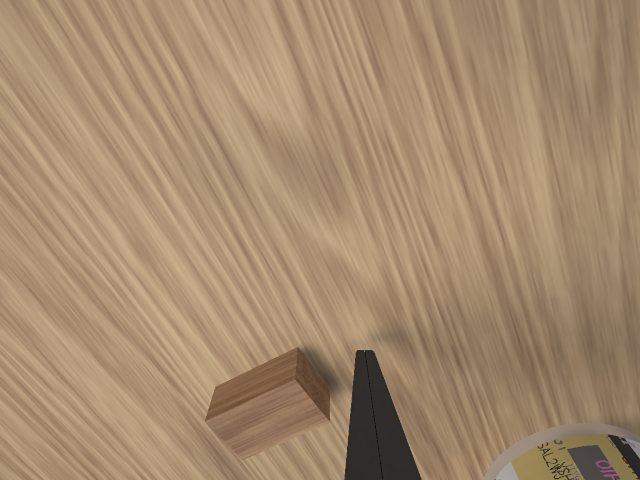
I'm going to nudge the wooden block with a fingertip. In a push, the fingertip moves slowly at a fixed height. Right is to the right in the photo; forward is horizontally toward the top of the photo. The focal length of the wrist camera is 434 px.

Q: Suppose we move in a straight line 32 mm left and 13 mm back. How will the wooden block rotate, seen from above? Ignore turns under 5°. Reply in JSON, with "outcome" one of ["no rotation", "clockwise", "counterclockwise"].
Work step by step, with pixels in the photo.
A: The push goes from [364, 354] to [262, 385].
In the photo, it goes mostly left.
The center of mass is at [269, 403].
The push's line passes above the center of mass.
Pushing left, above the center of mass, turns it counterclockwise.
Answer: {"outcome": "counterclockwise"}
